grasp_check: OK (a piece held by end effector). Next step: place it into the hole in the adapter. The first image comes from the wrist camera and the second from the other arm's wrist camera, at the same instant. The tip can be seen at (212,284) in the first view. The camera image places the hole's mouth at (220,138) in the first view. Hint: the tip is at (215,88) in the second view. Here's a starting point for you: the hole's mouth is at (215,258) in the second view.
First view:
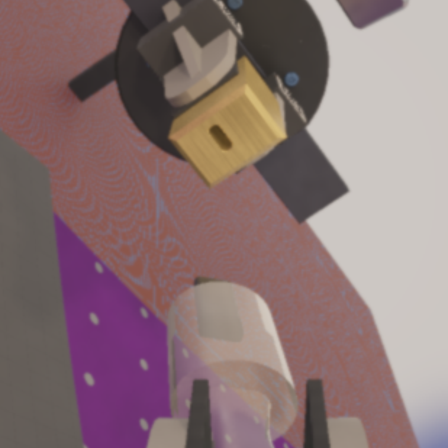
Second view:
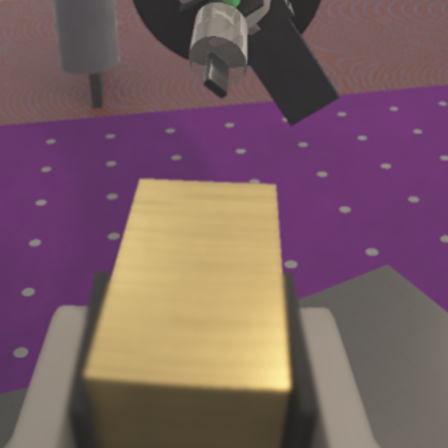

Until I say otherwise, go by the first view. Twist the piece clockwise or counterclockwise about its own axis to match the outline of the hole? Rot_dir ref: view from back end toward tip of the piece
Clockwise
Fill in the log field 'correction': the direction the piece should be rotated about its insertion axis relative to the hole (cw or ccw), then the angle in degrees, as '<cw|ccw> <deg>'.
cw 40
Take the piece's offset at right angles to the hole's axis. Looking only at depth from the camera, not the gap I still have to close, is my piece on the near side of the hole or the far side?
It's on the far side.
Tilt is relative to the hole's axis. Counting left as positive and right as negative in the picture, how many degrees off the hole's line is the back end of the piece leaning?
-6°
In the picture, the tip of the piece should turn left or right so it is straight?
right
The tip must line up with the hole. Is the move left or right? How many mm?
0.3 mm left
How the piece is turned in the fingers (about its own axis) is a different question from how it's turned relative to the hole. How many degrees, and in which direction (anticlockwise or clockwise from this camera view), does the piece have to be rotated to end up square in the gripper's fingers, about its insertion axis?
14°, anticlockwise
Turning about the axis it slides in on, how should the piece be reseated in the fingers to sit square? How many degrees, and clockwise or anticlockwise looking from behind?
14 degrees anticlockwise
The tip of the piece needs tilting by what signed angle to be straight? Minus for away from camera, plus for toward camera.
+5°
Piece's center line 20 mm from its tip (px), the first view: (223,344)
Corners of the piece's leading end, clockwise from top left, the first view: (195,274), (233,281), (230,294), (192,287)
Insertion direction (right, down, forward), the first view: [-0.02, -0.38, 0.93]
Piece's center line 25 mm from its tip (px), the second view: (219,42)
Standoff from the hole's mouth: 67.4 mm
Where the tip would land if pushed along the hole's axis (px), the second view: (194,268)
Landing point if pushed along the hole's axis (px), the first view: (220,151)
